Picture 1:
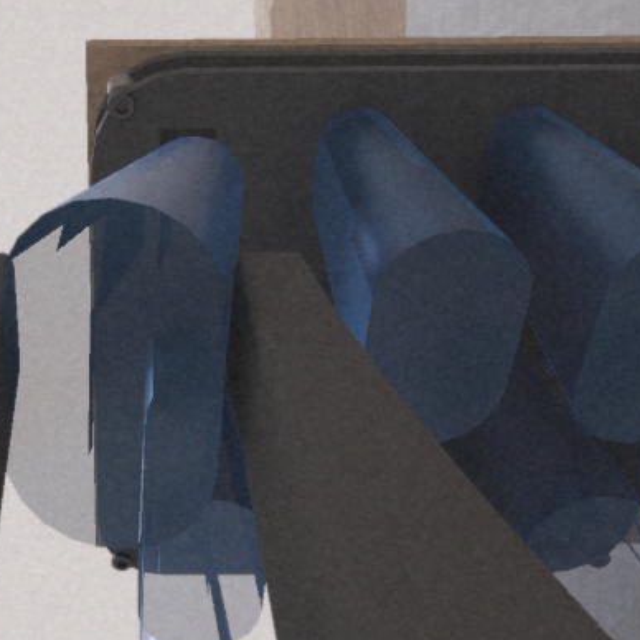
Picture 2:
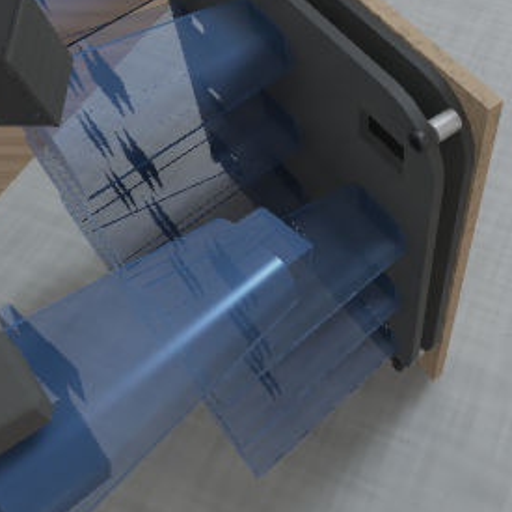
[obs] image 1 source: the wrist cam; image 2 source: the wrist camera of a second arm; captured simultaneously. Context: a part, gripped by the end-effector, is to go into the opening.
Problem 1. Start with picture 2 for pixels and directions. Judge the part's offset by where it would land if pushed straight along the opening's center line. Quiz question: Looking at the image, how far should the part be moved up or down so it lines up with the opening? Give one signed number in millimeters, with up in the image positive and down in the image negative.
+7 mm
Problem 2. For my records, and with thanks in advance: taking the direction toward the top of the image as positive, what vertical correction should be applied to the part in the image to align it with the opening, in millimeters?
+7 mm
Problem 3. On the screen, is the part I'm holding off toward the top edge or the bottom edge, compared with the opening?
bottom
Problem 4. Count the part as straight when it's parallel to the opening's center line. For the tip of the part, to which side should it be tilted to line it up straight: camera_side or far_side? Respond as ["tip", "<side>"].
["tip", "camera_side"]
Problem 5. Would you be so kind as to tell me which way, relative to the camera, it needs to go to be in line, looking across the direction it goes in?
Away from the camera
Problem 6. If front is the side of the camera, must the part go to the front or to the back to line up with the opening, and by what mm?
To the back, 5 mm.
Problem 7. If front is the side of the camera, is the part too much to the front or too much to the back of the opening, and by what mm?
Too much to the front, 5 mm.
